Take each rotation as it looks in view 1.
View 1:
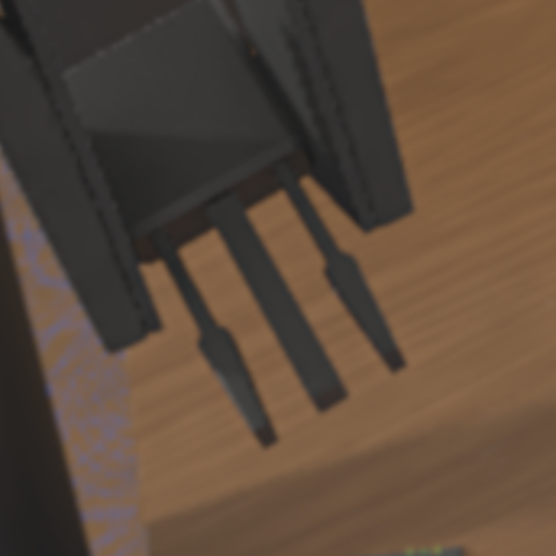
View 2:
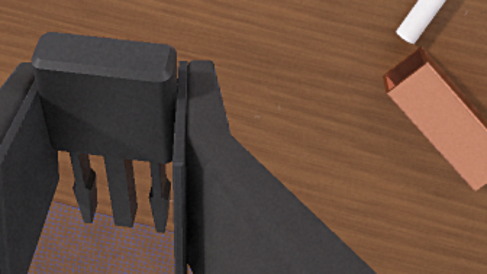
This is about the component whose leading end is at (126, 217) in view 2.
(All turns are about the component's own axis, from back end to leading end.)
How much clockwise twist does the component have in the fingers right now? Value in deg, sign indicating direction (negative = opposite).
-9
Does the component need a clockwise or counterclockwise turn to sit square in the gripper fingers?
clockwise
